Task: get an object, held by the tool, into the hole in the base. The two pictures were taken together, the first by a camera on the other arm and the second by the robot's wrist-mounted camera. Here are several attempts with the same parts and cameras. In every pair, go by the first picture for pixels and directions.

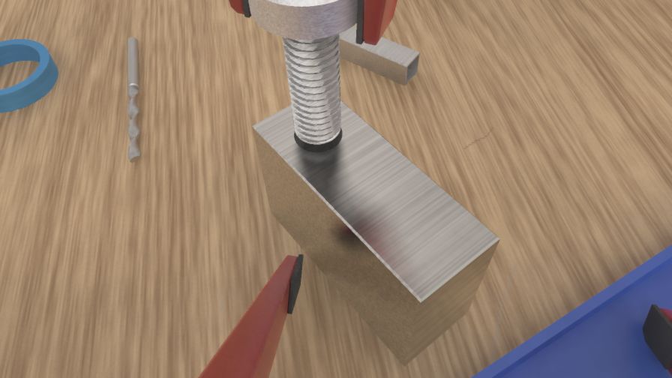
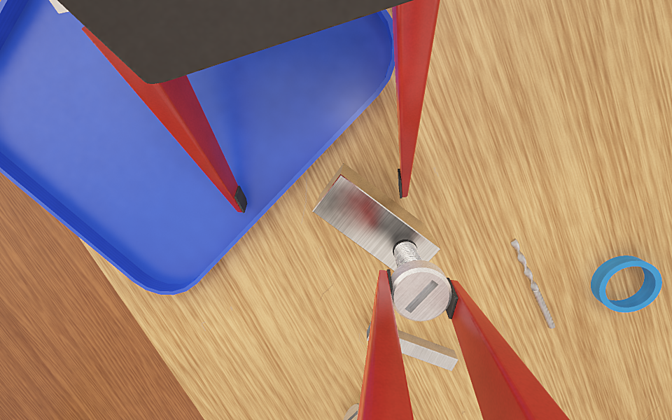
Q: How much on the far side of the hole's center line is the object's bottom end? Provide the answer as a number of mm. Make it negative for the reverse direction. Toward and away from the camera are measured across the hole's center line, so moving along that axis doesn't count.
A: 0
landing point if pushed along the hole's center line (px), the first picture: (318, 134)
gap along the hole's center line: 2 mm

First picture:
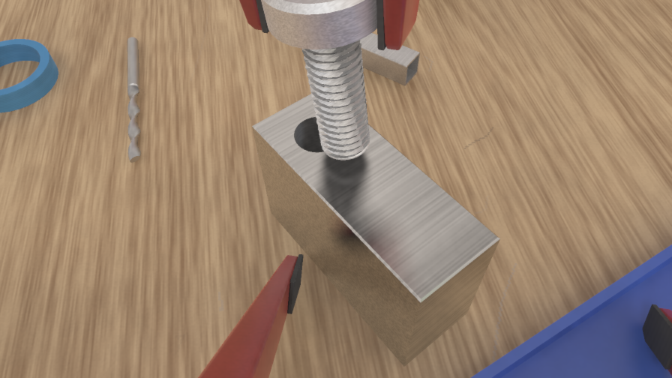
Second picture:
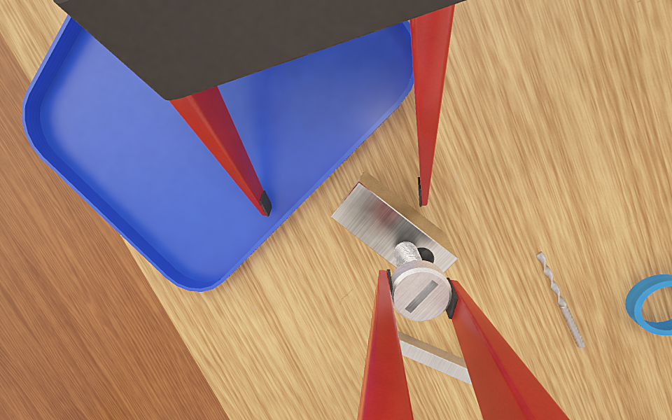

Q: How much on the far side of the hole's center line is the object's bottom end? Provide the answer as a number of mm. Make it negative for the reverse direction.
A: -7
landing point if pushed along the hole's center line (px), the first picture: (345, 152)
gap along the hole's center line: 3 mm

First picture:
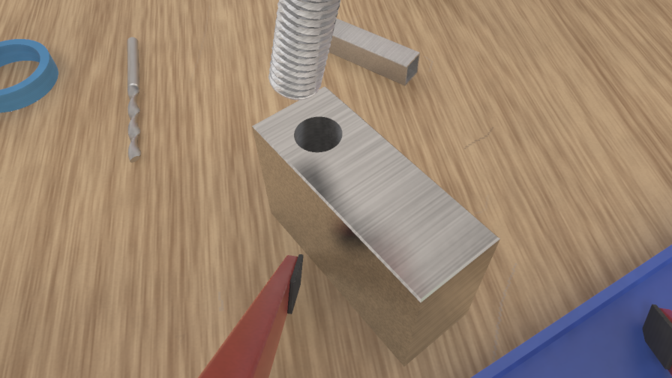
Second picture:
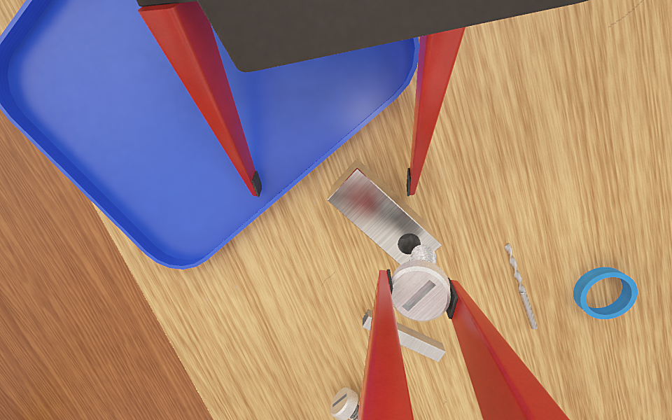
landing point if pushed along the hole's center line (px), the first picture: (300, 134)
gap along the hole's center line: 17 mm

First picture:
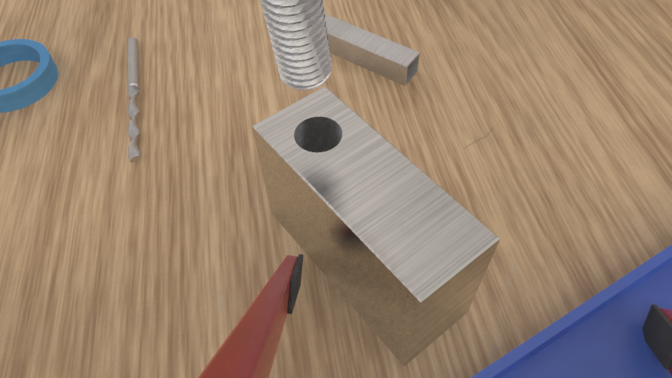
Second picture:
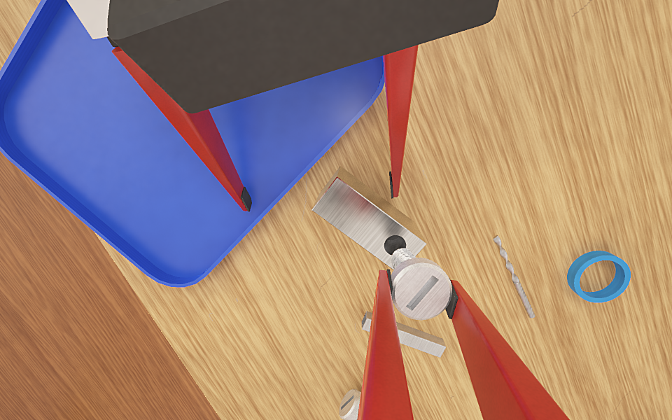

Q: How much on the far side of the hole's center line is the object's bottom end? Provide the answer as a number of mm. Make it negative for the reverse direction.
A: 0
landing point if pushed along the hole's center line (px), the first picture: (311, 135)
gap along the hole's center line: 21 mm

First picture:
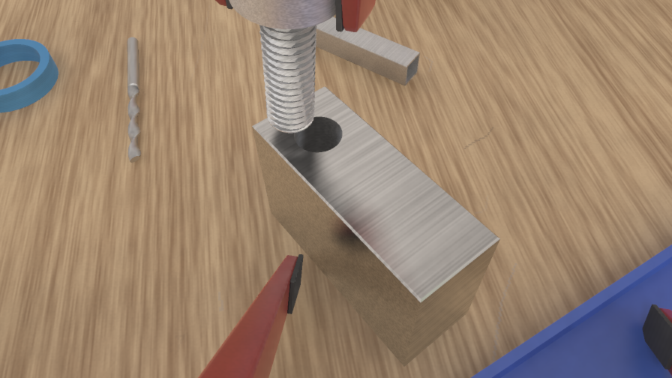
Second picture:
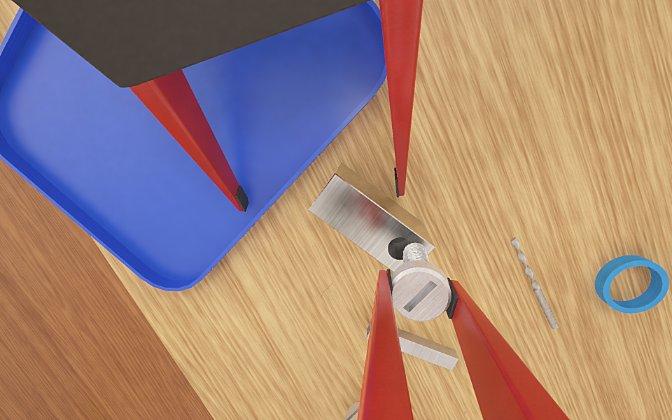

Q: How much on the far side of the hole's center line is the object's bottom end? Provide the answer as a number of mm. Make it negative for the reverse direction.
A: 3
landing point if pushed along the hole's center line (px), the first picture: (292, 127)
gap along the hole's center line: 4 mm
